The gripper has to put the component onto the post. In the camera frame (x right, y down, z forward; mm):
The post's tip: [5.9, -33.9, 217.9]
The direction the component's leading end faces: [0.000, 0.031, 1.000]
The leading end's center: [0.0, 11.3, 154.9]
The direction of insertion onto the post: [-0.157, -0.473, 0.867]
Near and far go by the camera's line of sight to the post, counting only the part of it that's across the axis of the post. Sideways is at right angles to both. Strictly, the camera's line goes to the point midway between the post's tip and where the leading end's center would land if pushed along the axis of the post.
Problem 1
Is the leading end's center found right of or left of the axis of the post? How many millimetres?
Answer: Left, 20 mm
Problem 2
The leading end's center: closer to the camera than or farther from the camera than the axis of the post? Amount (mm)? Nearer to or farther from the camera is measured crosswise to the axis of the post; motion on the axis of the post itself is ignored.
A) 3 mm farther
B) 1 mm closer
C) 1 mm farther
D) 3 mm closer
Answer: A
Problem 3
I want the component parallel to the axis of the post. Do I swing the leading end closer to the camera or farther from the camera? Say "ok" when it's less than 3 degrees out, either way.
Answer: Closer
